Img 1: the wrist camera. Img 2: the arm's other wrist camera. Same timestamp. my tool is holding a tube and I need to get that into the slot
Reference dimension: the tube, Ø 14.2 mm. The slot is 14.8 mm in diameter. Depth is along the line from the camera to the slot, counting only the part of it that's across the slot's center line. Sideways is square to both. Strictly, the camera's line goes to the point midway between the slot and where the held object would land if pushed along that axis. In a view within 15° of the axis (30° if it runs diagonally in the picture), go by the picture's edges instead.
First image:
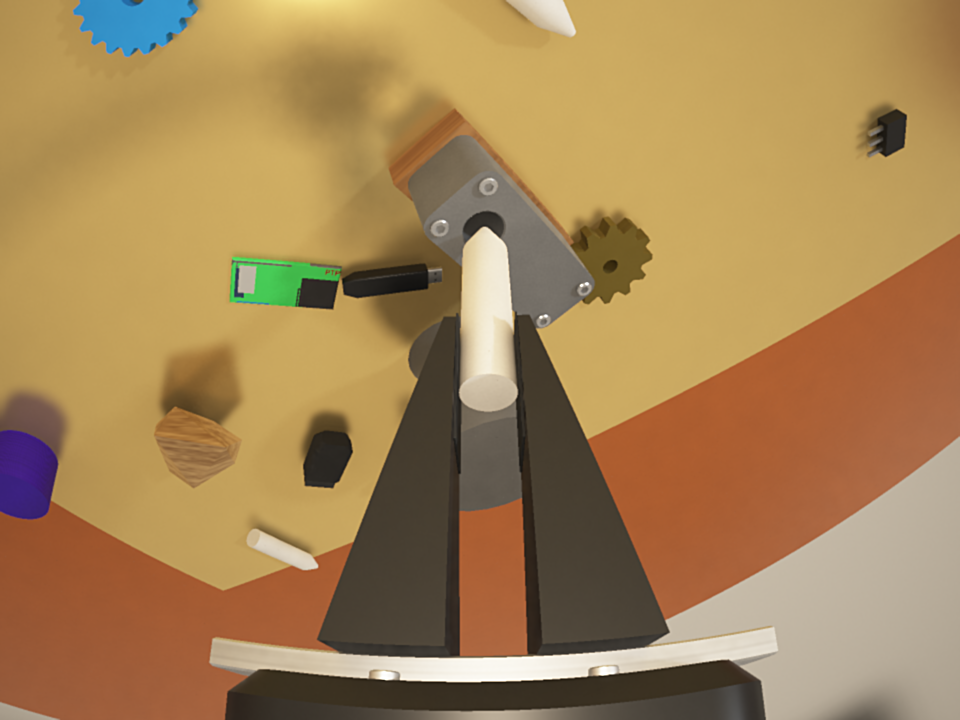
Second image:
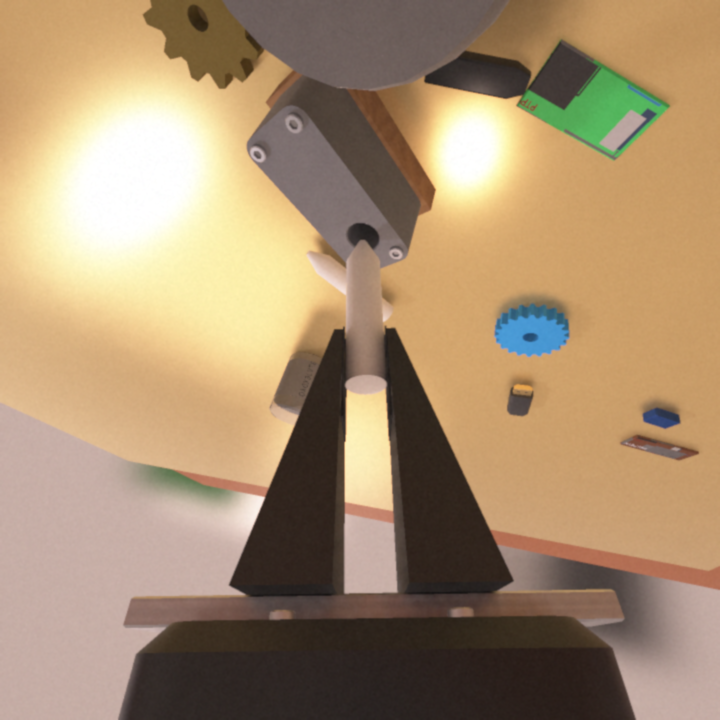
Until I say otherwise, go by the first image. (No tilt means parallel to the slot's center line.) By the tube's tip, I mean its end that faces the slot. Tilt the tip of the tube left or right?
Left
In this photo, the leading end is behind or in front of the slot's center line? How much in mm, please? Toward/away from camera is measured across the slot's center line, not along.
in front, 1 mm
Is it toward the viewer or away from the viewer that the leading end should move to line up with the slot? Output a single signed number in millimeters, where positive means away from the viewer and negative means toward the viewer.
1
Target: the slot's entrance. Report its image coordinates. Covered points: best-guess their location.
(483, 230)
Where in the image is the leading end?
(484, 231)
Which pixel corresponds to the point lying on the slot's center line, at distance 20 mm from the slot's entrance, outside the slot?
(501, 263)
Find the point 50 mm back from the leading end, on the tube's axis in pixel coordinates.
(487, 332)
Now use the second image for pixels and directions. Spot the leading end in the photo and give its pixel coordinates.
(362, 242)
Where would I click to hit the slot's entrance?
(363, 237)
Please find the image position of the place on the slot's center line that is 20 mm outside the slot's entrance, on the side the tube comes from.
(351, 269)
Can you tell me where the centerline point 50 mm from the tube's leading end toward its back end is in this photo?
(364, 335)
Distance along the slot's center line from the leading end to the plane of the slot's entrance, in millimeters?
2 mm
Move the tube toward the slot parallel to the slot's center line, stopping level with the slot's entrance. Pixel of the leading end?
(363, 239)
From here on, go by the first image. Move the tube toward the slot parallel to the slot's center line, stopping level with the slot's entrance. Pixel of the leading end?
(482, 228)
